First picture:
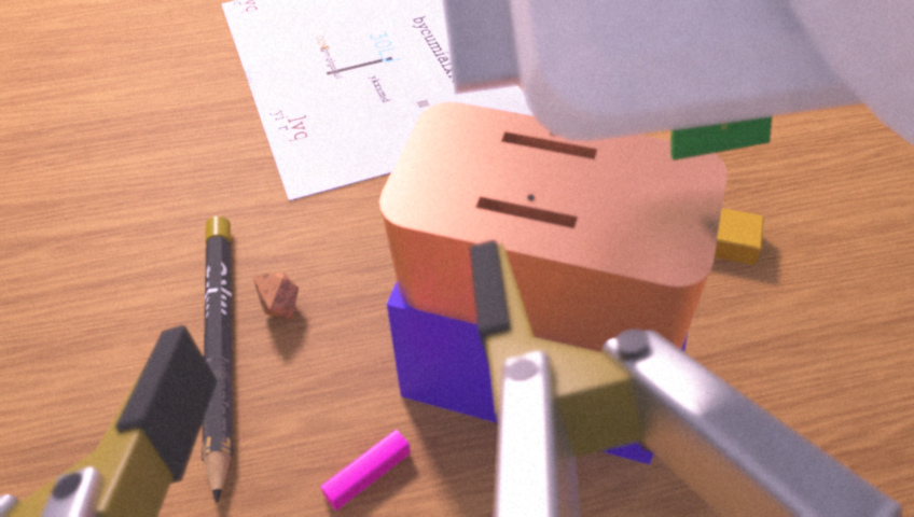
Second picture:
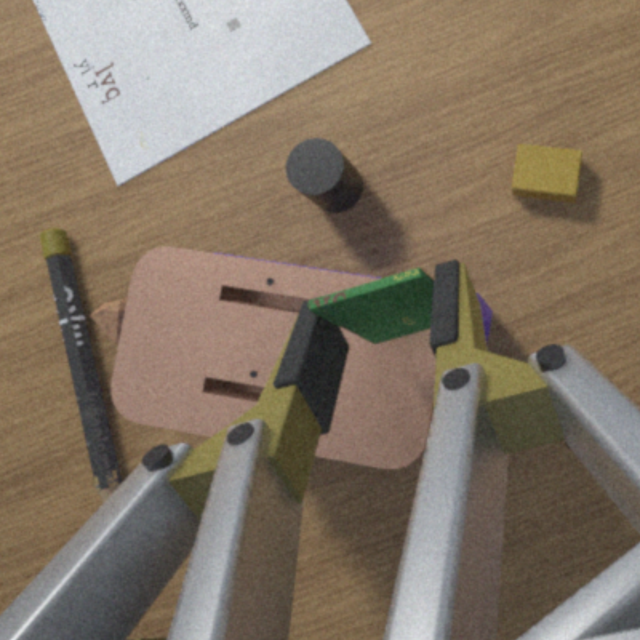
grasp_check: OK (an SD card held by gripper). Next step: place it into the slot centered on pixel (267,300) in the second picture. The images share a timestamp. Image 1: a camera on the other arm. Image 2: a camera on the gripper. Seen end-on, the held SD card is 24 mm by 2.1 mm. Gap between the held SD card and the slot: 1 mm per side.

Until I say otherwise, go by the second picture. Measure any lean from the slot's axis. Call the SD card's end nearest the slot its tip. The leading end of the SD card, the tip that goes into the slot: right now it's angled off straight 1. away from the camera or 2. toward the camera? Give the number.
2
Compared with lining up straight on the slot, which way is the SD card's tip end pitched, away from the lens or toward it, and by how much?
Toward the lens, 9°
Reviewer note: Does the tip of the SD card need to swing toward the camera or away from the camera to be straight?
The tip needs to swing 9° away from the camera.
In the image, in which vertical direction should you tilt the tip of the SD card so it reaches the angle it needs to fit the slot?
Up
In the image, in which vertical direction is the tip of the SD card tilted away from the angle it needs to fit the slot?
Down
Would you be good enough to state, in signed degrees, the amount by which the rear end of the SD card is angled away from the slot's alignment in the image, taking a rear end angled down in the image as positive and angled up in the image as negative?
-14°
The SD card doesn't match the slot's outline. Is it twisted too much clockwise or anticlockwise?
anticlockwise
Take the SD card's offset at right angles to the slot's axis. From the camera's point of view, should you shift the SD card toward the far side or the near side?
The far side
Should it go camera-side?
No.
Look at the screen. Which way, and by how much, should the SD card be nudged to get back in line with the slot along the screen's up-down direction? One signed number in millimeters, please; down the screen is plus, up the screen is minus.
-6.2 mm
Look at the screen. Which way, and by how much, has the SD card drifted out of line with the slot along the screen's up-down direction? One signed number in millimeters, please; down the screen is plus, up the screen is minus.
+6.2 mm
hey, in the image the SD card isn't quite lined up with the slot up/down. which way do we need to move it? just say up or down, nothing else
up
